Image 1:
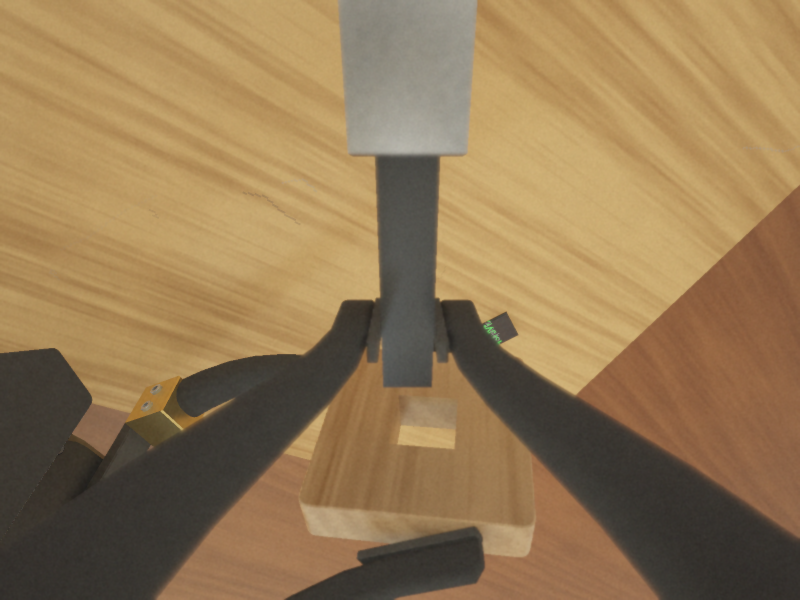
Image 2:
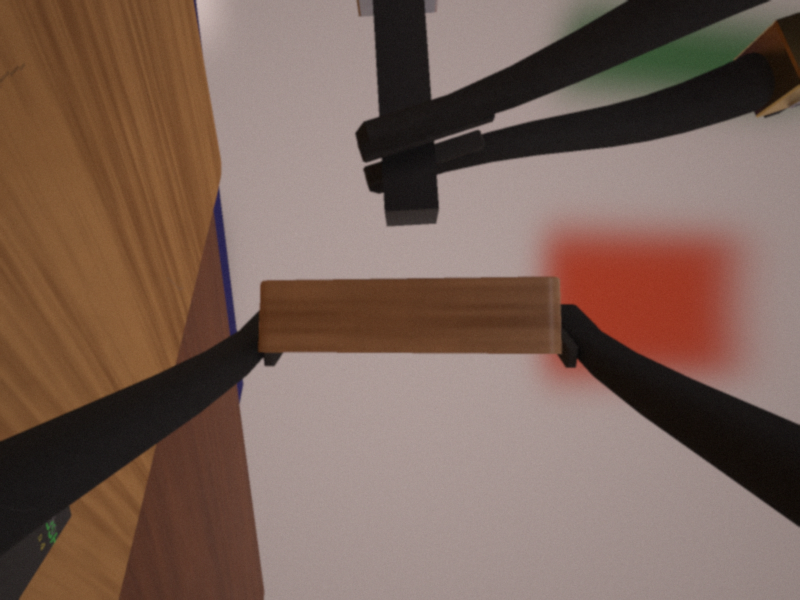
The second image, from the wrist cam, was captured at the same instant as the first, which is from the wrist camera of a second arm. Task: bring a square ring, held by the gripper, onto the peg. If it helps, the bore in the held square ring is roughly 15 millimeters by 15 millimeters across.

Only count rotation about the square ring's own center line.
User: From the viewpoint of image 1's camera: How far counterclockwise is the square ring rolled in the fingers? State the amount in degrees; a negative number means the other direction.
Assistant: -6
